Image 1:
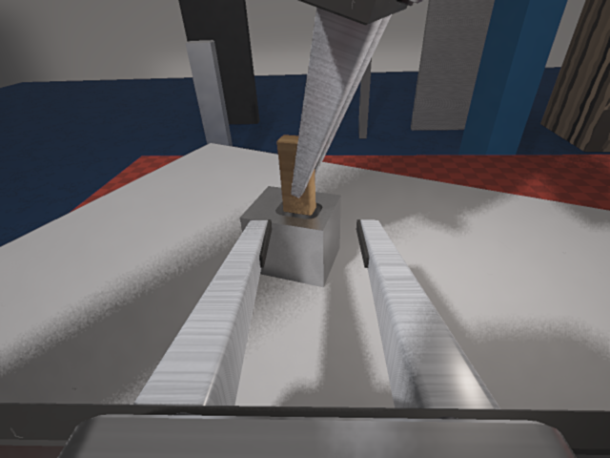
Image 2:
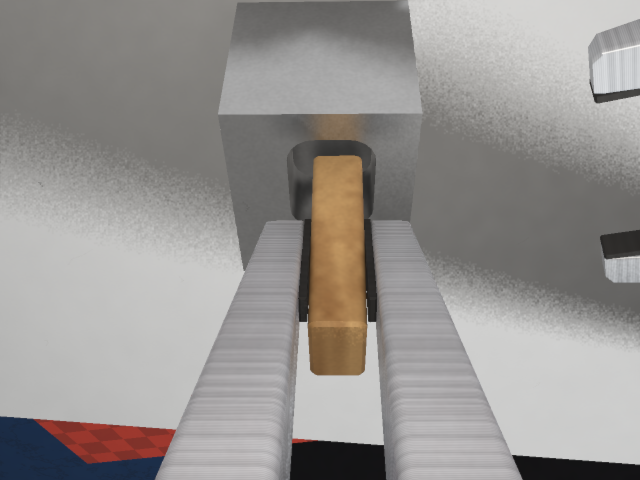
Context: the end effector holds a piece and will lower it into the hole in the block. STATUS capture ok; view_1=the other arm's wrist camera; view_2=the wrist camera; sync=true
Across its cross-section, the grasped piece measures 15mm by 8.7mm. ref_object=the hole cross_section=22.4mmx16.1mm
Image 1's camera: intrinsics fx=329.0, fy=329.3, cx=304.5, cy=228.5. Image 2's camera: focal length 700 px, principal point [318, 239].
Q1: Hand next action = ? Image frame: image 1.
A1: It's lined up and straight, so guide it straight in.
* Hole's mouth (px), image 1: [299, 208]
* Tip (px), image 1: [299, 209]
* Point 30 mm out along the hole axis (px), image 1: [295, 151]
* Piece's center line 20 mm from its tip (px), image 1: [297, 173]
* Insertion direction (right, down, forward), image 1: [0.04, 0.82, 0.57]
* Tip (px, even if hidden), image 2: [337, 183]
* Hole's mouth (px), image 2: [331, 185]
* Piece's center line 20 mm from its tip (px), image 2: [337, 268]
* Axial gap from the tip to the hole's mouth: 0 mm
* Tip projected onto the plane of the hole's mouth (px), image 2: [337, 183]
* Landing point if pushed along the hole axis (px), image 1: [299, 210]
